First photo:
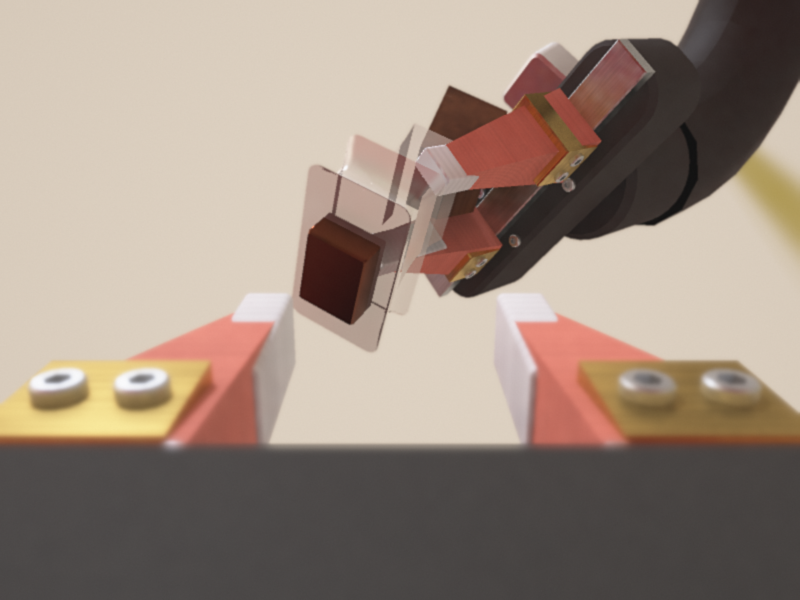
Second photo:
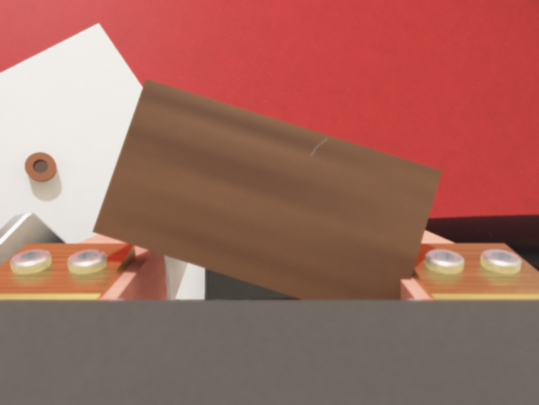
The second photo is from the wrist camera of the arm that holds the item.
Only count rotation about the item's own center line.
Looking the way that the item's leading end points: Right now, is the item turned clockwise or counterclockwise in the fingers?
clockwise
